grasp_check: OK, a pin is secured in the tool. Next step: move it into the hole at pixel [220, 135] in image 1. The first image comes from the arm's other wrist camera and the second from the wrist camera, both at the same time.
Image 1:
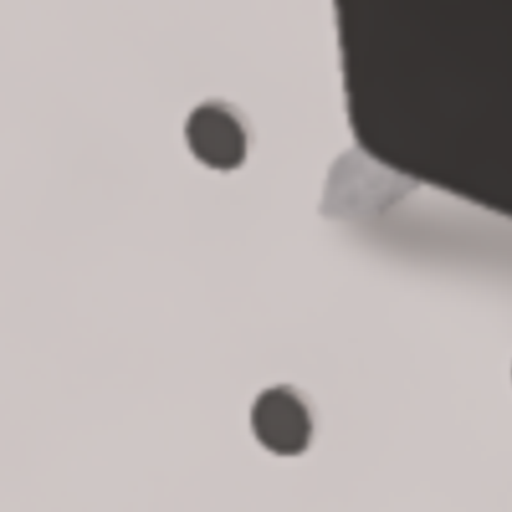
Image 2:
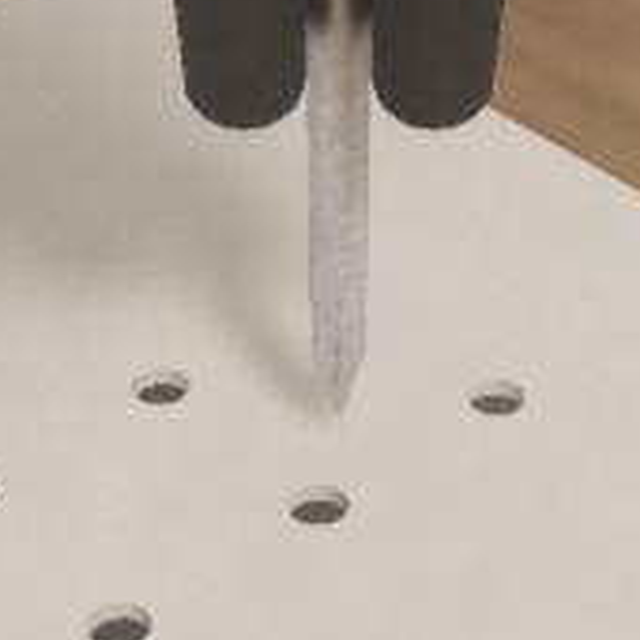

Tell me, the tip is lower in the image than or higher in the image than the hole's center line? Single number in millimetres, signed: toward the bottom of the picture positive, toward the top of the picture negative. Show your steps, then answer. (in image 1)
Tip at (322, 211), hole at (220, 135)
Gap along the axis ≈ 2.5 mm
Pushed straight in, it lands at (309, 221)
Its miss has a component of 74.2 px toward the bottom of the picture
Scale that way ≈ 14.24 px/mm
Offset = 74.2 / 14.24 = 5.2 mm
Answer: 5.2
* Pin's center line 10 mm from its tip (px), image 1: (377, 171)
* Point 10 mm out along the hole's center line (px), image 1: (269, 91)
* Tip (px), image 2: (338, 413)
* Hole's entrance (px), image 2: (318, 504)
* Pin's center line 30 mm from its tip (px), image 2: (338, 93)
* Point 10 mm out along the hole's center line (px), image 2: (317, 406)
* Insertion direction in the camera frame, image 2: [0.00, 0.76, 0.65]
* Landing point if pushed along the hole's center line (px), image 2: (338, 437)
